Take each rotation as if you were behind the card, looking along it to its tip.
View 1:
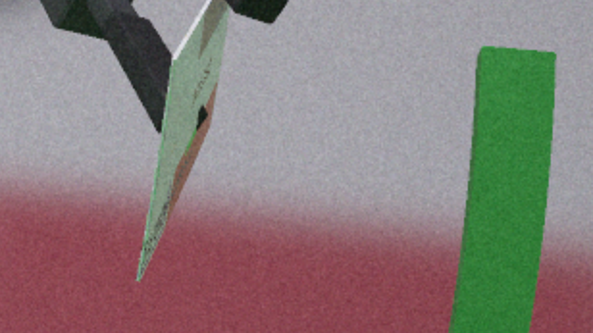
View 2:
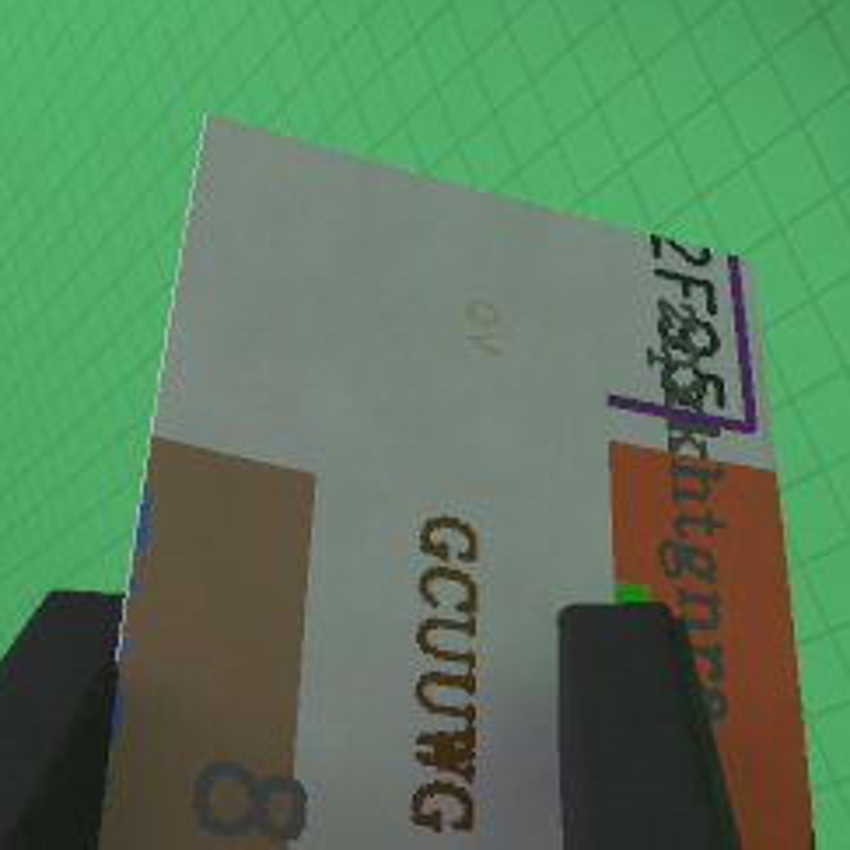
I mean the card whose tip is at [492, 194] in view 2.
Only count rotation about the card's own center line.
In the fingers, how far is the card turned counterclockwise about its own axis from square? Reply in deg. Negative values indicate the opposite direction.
-24

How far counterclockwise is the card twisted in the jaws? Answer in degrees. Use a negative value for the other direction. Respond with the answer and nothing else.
-24
